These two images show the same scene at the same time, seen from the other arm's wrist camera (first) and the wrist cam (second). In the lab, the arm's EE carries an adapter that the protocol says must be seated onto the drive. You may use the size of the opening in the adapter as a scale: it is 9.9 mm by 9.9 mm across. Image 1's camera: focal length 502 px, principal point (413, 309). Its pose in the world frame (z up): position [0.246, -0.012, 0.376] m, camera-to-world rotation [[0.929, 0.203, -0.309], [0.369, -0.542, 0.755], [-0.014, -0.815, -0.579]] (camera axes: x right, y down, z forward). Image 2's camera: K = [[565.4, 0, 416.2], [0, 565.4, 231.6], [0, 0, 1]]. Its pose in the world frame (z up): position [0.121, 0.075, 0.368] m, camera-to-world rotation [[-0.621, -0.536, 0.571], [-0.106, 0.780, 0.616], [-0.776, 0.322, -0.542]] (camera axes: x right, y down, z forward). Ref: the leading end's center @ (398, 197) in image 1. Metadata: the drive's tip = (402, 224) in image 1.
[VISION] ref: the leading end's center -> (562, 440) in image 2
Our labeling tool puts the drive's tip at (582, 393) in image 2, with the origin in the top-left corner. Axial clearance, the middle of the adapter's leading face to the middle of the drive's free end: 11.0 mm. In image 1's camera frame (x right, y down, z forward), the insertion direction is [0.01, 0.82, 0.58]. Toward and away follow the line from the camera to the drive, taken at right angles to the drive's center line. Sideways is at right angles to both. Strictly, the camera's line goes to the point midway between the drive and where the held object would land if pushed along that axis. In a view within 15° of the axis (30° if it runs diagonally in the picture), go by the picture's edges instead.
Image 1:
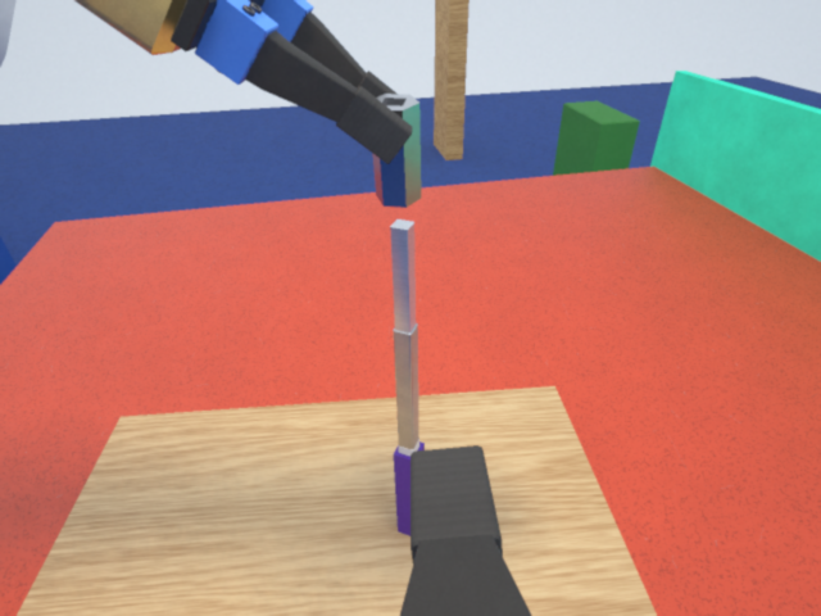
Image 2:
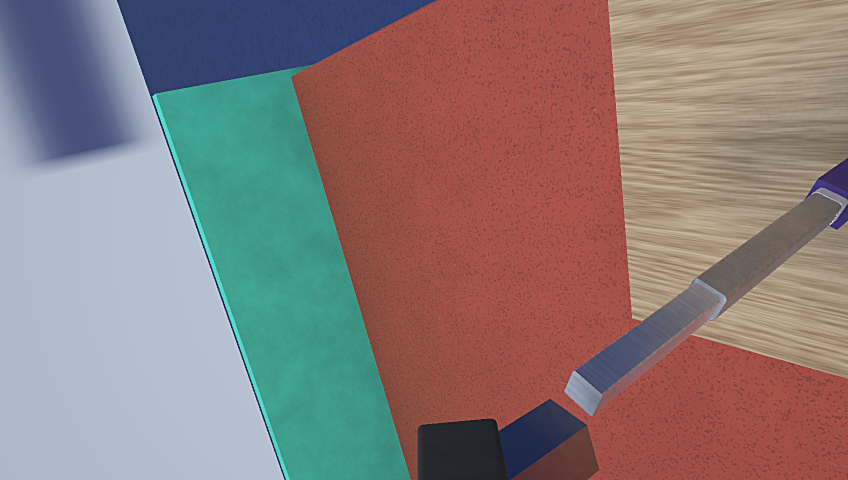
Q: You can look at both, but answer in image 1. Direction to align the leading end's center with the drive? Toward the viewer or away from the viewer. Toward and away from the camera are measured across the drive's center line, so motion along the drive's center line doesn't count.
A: Toward

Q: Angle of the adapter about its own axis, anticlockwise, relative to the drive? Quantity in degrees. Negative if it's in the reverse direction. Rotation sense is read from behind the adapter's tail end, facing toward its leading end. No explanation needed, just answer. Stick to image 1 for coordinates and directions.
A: 12

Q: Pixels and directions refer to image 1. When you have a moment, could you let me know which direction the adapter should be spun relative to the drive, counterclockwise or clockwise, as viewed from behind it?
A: Clockwise

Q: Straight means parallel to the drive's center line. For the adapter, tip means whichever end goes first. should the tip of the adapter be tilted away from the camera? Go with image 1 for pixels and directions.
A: no

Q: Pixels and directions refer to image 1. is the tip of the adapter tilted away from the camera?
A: yes

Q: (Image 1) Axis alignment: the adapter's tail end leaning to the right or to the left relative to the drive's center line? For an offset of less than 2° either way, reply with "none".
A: none
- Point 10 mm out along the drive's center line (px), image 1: (401, 205)
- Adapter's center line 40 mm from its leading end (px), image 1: (394, 115)
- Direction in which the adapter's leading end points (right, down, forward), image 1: [0.03, 0.75, 0.66]
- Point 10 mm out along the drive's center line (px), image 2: (558, 412)
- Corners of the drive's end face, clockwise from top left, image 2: (573, 369), (602, 395), (591, 416), (564, 391)
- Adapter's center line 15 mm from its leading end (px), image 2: (523, 468)
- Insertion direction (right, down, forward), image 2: [0.78, -0.32, 0.54]
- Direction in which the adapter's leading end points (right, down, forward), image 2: [0.78, -0.23, 0.59]
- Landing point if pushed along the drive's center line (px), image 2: (588, 418)
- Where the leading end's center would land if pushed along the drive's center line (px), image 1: (399, 218)
